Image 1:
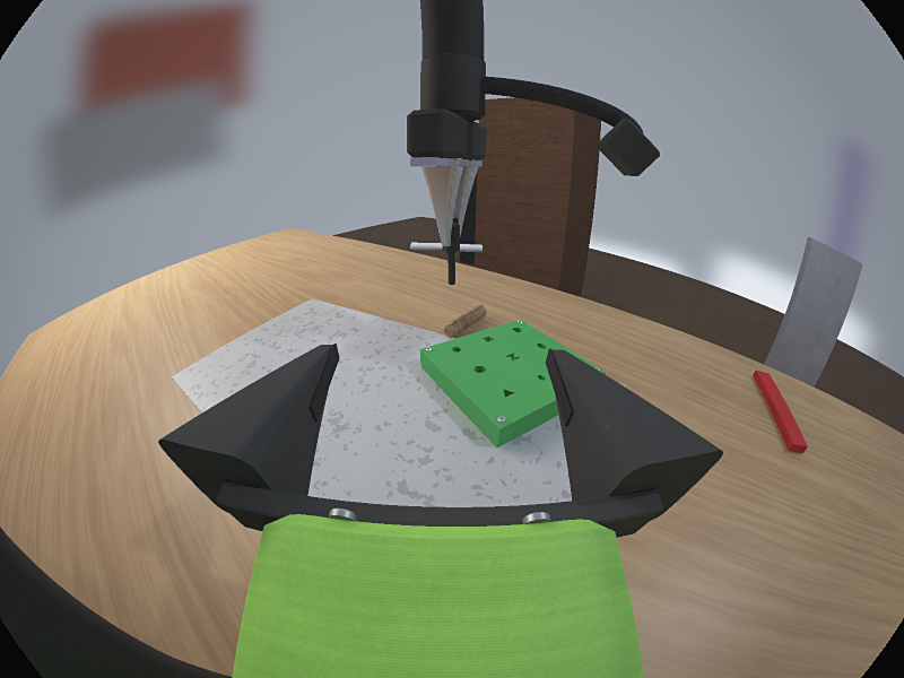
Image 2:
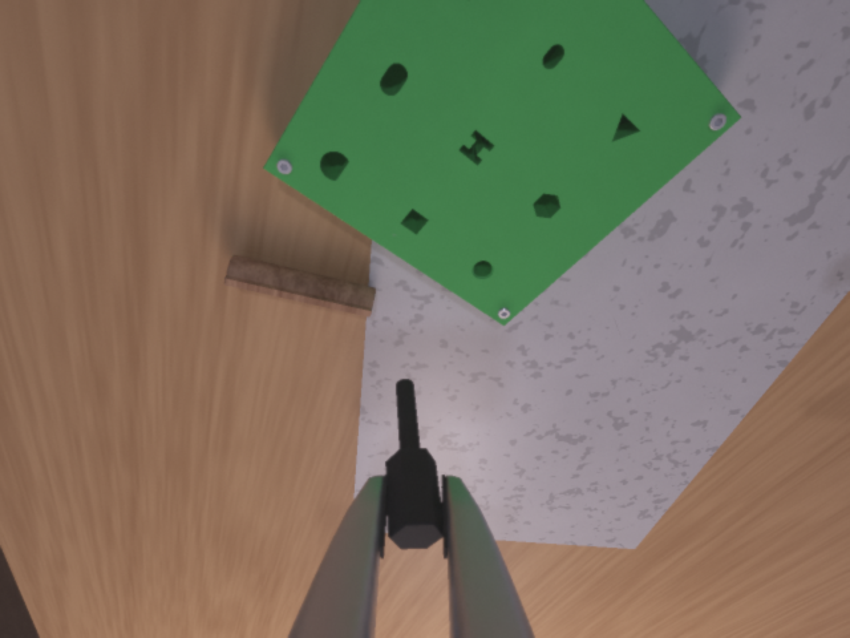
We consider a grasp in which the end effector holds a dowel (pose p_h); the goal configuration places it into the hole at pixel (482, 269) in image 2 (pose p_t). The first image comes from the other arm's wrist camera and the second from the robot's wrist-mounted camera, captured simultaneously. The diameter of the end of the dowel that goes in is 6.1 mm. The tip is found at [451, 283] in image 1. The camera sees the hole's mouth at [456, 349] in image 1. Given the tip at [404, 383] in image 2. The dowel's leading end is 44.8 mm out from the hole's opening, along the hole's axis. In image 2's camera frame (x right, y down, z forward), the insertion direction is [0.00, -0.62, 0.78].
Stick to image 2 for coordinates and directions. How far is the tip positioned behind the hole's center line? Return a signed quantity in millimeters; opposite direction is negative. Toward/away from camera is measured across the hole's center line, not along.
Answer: 13.4

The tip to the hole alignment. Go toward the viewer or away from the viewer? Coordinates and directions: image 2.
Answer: toward

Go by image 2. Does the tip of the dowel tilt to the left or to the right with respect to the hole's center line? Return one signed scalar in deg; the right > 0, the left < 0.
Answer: -5
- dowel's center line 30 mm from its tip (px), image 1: [451, 250]
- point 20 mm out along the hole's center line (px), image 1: [457, 327]
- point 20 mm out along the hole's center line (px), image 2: [488, 300]
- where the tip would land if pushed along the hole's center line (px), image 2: [408, 302]
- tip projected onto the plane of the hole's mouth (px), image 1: [451, 330]

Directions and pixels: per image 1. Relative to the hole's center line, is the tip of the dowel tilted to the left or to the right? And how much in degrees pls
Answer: right, 2 degrees

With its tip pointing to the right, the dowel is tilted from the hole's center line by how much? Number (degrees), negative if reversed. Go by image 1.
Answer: 2
